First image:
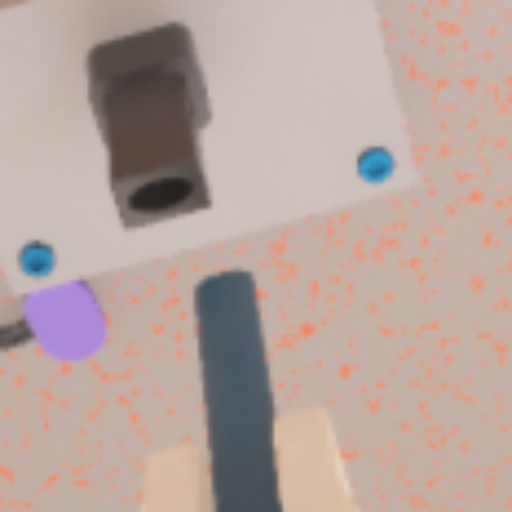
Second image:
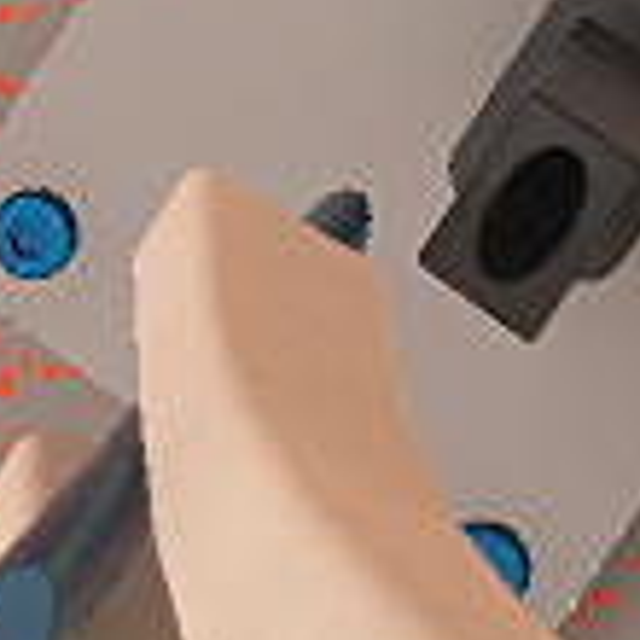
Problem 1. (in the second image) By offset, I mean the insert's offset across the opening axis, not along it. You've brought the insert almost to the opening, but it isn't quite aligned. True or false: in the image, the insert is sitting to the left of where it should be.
True
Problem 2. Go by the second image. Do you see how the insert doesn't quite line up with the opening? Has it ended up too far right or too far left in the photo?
It's ended up too far left.
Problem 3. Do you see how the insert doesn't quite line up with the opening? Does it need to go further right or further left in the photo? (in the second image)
It needs to go further right.
